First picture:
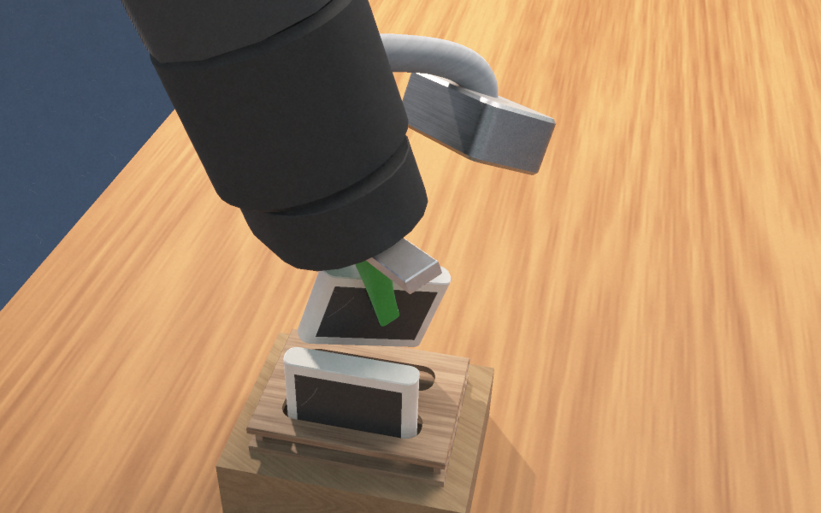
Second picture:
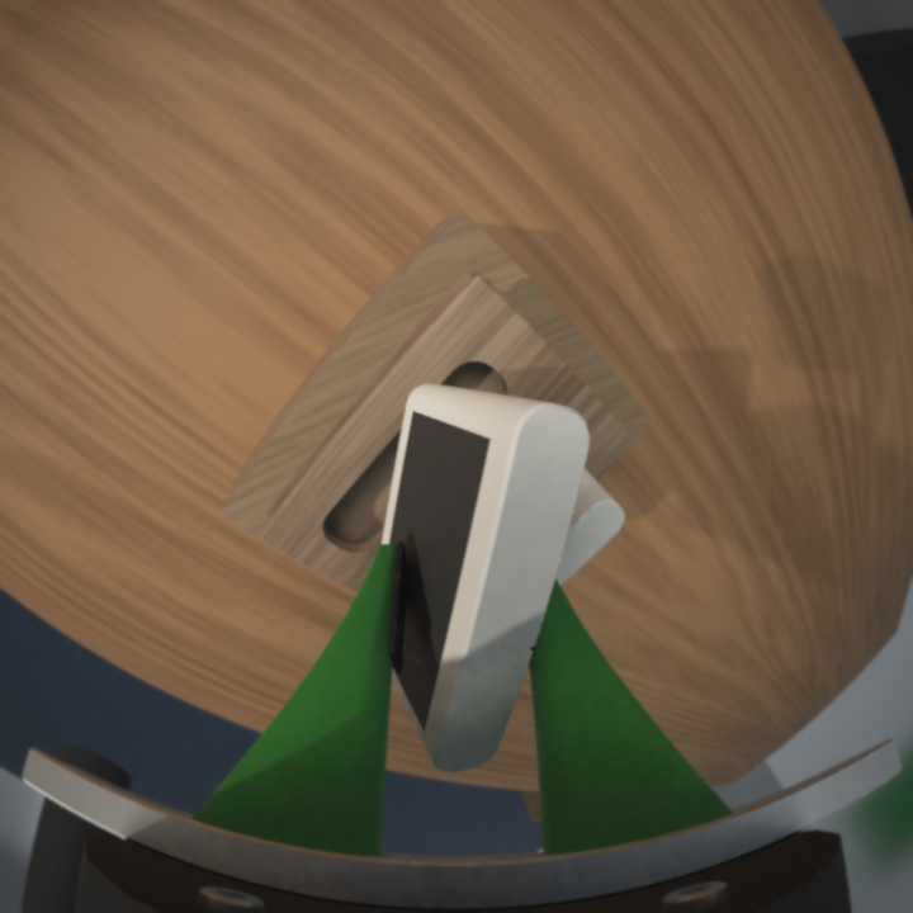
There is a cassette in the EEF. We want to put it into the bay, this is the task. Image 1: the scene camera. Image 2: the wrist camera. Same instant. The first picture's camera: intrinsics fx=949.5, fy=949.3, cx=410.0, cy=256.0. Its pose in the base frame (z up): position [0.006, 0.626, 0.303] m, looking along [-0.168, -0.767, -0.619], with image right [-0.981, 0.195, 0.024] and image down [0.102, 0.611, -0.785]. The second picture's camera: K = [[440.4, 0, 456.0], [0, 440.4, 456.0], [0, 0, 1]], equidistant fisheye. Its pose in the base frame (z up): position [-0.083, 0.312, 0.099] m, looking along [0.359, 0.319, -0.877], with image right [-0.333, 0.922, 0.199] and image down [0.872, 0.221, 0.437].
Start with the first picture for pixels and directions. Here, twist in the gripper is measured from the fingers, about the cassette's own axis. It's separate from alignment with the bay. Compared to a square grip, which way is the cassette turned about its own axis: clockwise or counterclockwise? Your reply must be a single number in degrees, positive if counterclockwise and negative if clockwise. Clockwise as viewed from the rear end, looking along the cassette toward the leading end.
-13
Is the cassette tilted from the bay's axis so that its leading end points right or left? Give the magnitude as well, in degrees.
Left, 17°
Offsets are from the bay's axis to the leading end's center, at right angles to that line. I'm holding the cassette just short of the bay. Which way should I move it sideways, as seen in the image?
Right.
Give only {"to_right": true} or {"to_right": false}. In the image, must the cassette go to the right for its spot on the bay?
{"to_right": true}
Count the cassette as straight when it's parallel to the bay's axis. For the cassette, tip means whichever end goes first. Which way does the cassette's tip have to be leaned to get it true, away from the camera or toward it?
Toward
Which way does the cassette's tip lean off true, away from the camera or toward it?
Away
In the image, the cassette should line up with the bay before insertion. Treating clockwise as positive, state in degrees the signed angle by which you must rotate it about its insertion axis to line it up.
+27°
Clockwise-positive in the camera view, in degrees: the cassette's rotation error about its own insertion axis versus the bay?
-27°
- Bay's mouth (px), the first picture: (368, 369)
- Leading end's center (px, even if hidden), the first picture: (360, 336)
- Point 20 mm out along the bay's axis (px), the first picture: (367, 335)
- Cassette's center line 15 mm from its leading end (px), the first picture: (370, 312)
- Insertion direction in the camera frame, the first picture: [-0.02, 0.79, 0.62]
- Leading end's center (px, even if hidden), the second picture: (410, 521)
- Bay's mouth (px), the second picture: (409, 465)
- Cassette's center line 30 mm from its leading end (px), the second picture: (474, 592)
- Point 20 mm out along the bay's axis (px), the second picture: (420, 511)
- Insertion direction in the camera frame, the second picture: [-0.20, -0.44, 0.88]
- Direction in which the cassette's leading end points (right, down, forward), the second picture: [-0.39, -0.20, 0.90]
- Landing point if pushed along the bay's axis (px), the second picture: (402, 475)
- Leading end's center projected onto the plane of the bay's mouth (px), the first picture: (360, 368)
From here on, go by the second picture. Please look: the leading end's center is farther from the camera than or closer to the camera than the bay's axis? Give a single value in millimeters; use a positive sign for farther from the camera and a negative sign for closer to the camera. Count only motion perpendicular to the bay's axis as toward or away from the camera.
2.3
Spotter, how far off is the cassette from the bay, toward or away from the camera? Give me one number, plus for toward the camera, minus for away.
-2.3 mm
